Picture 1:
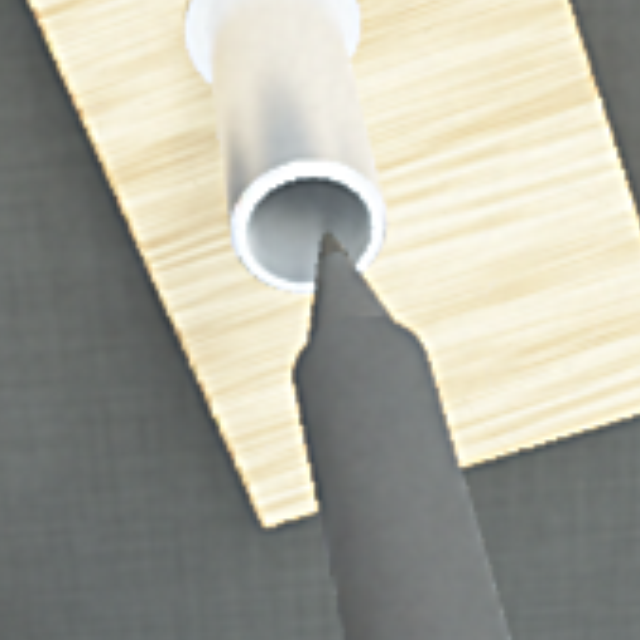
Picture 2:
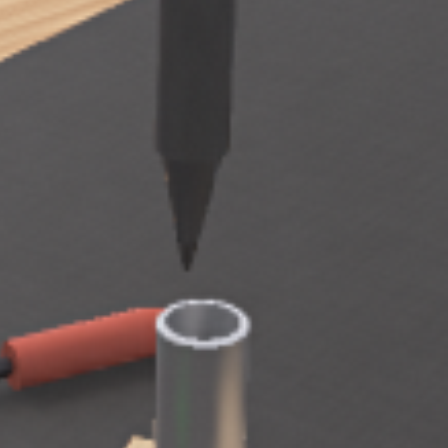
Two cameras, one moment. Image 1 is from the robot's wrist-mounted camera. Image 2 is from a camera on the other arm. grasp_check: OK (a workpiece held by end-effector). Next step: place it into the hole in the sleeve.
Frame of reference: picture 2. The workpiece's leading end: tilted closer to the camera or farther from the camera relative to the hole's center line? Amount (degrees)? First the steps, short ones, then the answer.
If it were straight, the workpiece would be seen about 62° from end-on
It's seen about 63° from end-on
Its back end leans 63 - 62 = 1° farther from the camera, so its leading end points closer to the camera
=> 1° closer
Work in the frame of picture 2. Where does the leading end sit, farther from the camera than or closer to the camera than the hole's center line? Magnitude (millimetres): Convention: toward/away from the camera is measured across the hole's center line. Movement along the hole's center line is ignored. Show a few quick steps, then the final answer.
Picture 2: leading end at (186,269), hole at (202,321)
Picture 1: leading end at (328,237), hole at (309,230)
Let g be the gap along the axis, d the offset away from picture 2's camera, and s the offset to the right in picture 2
s ≈ -2.5 mm
In picture 2 it looks 7.7 mm out along the axis: 0.87 g + 0.49 d = 7.7
In picture 1 it looks 1.4 mm across the axis (right is positive): 0.89 d + 0.46 s = 1.4
Solving: g = 7.2 mm, d = 2.9 mm
=> 2.9 mm farther
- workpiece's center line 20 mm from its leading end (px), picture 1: (361,374)
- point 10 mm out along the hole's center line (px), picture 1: (320,293)
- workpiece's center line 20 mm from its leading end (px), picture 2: (191,145)
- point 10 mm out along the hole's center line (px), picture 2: (204,262)
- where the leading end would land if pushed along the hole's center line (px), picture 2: (186,311)
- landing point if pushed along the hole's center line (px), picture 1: (319,193)
